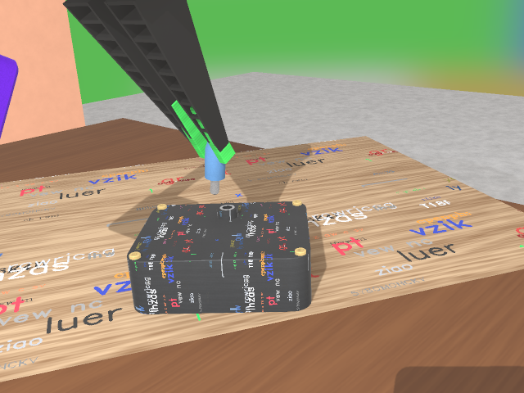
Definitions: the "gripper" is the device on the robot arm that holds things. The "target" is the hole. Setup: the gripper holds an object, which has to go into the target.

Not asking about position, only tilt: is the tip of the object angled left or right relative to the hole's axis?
Left
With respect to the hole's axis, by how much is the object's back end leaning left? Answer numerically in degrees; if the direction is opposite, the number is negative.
-5
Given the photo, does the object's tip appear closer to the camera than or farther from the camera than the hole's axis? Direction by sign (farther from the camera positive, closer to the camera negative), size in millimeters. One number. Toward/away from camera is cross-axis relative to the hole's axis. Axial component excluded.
+7
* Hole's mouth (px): [227, 207]
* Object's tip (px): [214, 193]
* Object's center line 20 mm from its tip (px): [215, 163]
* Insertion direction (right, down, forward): [0.04, 0.94, 0.35]
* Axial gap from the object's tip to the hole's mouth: 7 mm
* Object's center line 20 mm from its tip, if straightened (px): [212, 161]
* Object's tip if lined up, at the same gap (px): [226, 196]
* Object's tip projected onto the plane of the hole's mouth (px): [215, 204]
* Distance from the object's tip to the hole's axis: 10 mm
